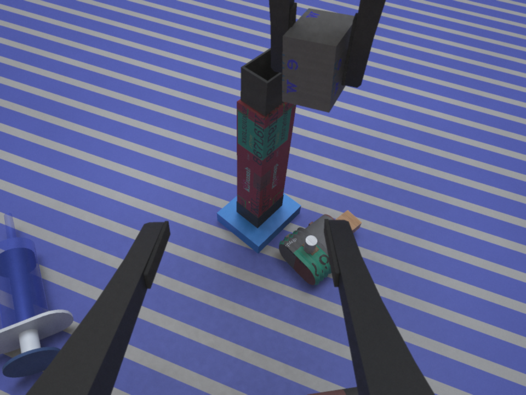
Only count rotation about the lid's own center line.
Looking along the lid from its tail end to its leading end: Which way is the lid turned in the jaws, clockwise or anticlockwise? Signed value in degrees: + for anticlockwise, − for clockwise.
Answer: -7
